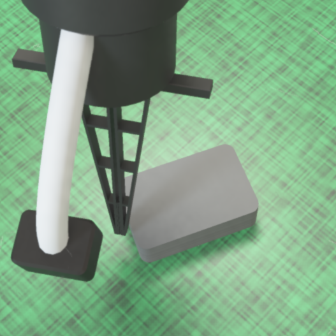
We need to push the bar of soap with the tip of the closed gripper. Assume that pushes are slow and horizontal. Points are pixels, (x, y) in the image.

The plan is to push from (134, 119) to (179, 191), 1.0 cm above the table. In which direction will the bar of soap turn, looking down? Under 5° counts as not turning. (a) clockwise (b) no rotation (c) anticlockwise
b
